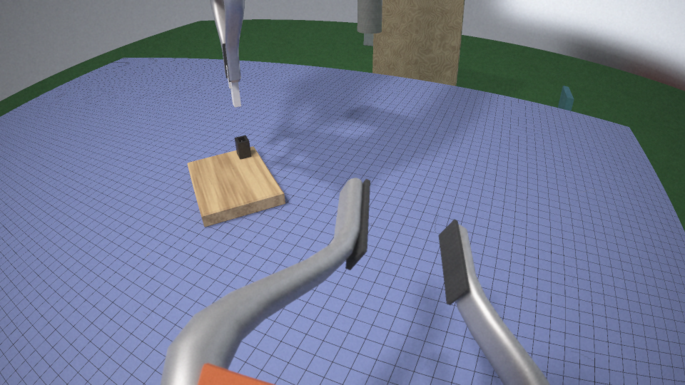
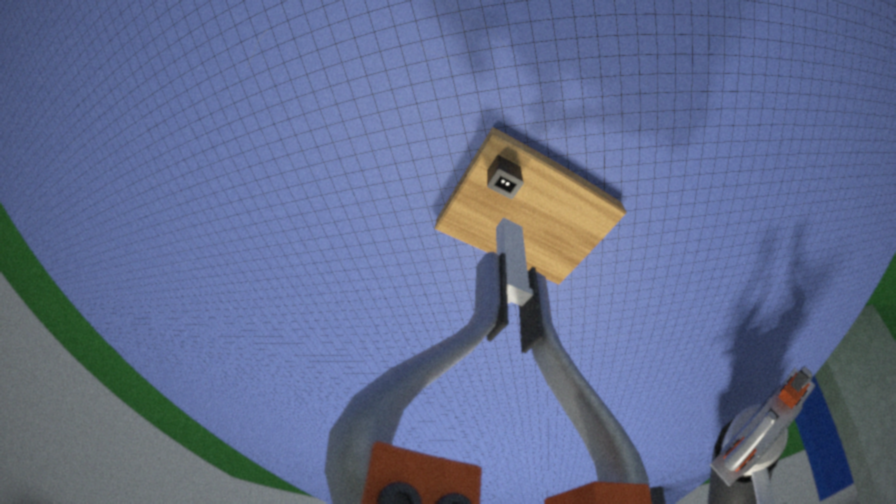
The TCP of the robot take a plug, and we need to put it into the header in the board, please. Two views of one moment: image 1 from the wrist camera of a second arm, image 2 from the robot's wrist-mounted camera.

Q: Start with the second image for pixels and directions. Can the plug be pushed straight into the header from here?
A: Yes. It's lined up and straight, so guide it straight in.
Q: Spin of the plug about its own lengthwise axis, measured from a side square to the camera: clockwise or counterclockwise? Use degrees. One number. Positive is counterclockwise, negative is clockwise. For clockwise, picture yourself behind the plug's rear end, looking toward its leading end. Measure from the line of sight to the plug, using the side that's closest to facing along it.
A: -36
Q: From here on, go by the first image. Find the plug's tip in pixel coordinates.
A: (236, 105)
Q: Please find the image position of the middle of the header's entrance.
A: (241, 139)
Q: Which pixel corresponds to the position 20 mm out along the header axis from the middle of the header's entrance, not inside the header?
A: (238, 113)
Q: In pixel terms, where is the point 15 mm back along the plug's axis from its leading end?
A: (234, 84)
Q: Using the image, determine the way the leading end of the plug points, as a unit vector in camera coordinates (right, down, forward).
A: [0.00, 0.82, 0.57]
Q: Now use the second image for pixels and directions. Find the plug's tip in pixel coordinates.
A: (509, 226)
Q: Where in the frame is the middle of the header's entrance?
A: (505, 184)
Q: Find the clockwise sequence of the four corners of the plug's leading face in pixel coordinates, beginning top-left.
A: (503, 216), (522, 225), (514, 235), (495, 226)
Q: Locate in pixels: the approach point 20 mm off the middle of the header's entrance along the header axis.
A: (508, 215)
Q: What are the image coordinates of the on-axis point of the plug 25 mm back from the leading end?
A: (512, 282)
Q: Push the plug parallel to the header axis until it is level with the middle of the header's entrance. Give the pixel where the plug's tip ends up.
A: (505, 184)
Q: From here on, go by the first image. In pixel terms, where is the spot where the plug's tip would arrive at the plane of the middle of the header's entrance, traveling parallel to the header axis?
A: (241, 139)
